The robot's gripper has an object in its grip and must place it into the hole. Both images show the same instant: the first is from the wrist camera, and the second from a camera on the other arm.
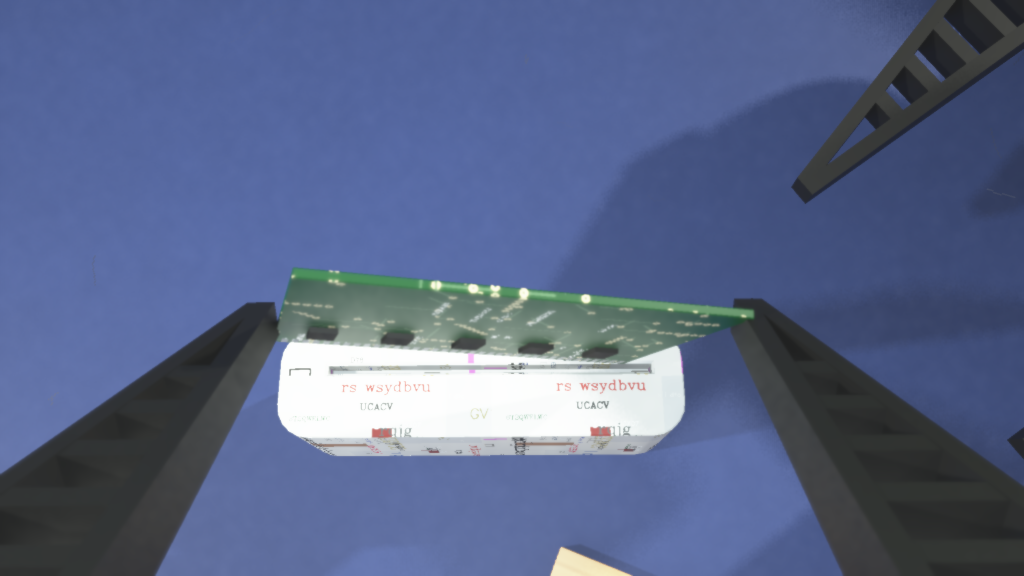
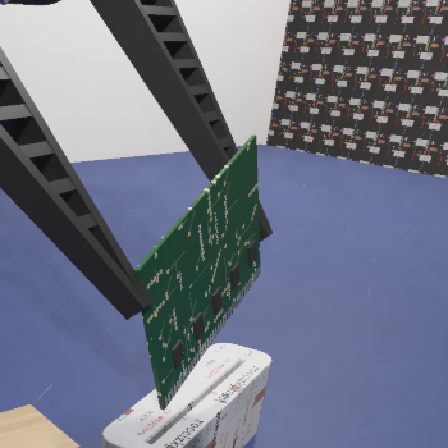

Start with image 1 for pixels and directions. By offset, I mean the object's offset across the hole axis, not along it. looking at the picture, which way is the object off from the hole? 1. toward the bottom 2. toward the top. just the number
1
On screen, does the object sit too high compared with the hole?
No
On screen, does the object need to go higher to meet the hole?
Yes
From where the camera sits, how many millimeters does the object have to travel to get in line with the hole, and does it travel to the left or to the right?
5.5 mm, to the right
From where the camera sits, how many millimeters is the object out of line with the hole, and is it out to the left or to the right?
5.5 mm, to the left
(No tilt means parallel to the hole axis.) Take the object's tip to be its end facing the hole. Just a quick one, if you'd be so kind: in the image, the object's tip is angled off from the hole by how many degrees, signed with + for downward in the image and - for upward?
-4°
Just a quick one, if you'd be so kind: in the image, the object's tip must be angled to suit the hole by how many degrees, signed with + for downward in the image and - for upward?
+4°
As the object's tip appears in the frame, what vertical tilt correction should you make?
Tip tilted down
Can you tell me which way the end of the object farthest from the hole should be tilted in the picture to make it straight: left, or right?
Left
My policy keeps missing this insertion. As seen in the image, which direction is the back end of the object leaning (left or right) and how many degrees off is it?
Right, 19 degrees
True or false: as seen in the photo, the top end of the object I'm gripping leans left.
False
